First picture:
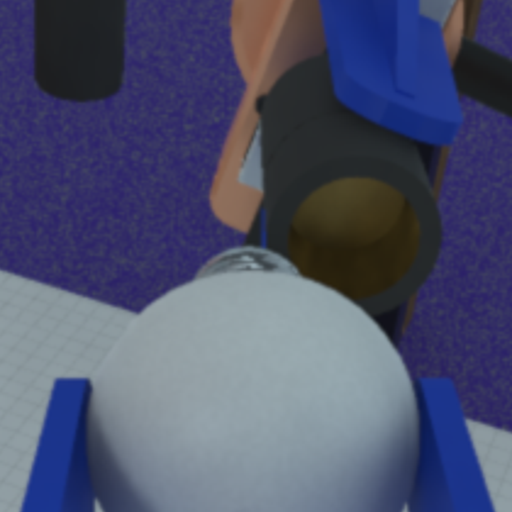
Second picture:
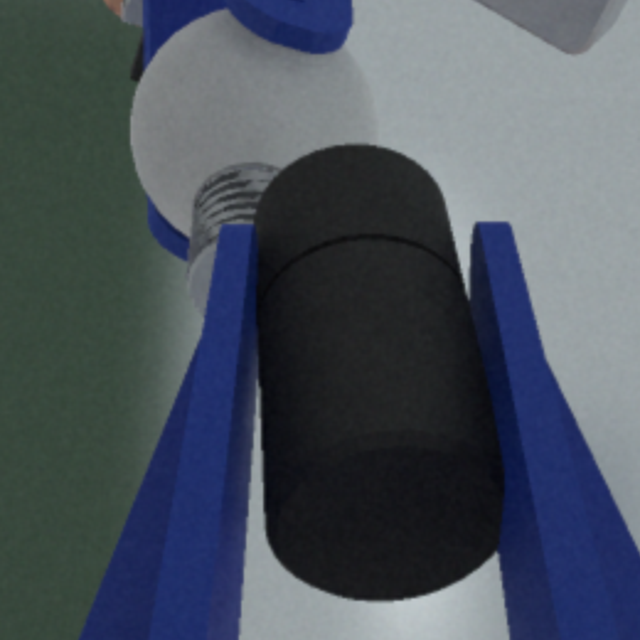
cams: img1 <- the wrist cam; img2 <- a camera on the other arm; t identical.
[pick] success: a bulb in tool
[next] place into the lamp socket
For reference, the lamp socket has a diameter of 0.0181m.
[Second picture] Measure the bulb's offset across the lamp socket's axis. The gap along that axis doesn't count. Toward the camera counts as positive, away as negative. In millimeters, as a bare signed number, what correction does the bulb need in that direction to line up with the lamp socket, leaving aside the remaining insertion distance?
9.9
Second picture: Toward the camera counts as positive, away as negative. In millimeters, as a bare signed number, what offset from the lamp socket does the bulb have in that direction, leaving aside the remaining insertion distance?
-9.9
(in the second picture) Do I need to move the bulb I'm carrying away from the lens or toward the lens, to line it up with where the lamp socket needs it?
I need to move it toward the lens.
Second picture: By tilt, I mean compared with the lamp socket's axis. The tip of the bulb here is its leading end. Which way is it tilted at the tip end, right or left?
left
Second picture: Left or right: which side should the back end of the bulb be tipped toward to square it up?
Left
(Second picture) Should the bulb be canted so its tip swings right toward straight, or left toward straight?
Right
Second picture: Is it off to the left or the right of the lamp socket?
left
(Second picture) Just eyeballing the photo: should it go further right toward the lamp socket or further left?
It should go further right.
